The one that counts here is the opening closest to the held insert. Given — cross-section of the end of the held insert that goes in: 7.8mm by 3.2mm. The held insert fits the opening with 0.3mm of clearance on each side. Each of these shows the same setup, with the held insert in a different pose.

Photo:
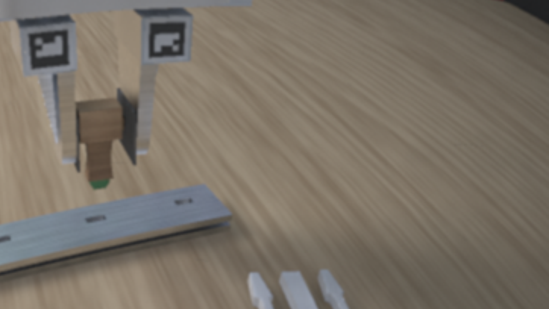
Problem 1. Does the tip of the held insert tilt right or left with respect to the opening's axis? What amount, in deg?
1 degree right

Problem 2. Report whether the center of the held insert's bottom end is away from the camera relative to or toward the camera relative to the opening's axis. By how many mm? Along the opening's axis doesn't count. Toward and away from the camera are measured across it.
1 mm away

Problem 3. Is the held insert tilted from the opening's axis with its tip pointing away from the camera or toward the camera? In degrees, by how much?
0 degrees

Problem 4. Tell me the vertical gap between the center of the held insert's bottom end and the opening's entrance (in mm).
15

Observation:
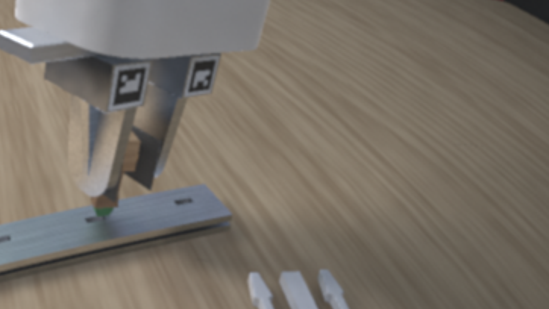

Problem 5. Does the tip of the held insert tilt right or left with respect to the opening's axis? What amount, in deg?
8 degrees left

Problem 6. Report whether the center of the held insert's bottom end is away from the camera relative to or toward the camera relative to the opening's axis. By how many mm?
1 mm away

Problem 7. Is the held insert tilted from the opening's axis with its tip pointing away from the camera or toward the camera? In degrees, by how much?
2 degrees toward

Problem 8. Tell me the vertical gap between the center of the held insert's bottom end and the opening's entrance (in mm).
1

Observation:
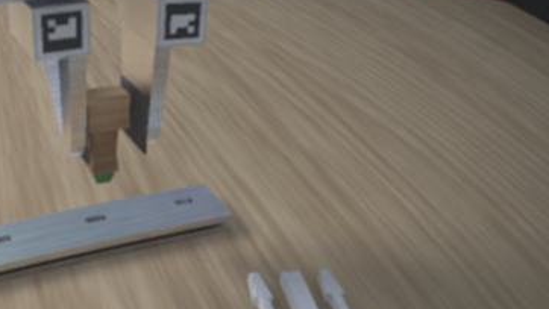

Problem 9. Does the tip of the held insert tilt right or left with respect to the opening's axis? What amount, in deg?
0 degrees

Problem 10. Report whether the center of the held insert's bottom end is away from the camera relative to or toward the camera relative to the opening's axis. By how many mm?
8 mm toward

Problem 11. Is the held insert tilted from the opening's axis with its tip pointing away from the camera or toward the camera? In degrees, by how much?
2 degrees toward

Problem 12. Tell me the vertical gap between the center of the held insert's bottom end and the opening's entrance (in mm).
23
